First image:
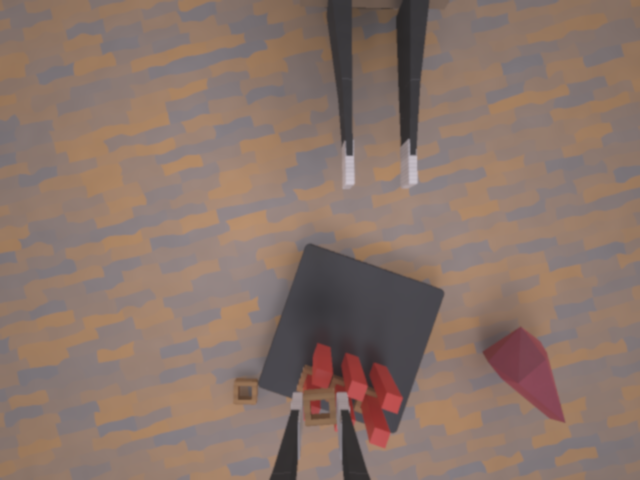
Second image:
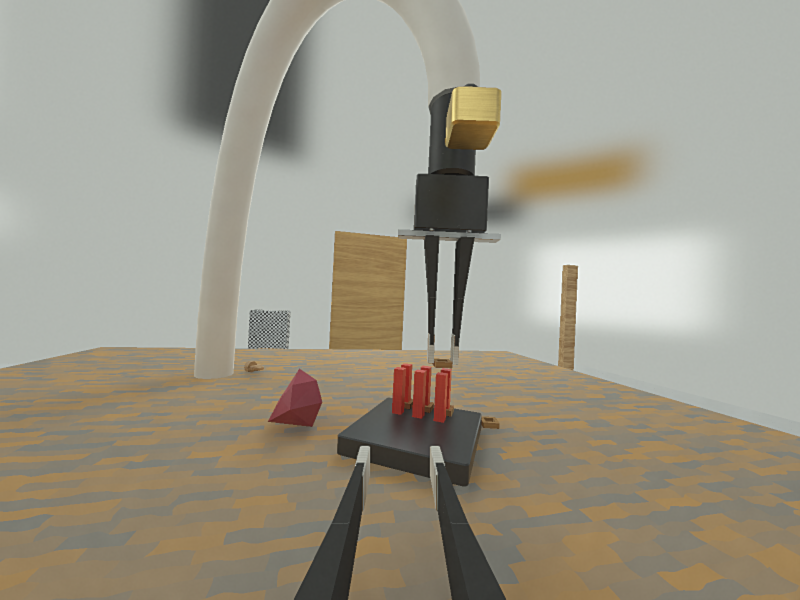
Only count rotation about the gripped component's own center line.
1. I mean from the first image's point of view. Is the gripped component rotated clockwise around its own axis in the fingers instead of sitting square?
no

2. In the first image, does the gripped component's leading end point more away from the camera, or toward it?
away

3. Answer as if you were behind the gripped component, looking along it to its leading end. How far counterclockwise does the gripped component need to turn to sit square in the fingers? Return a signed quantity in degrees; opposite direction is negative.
-4
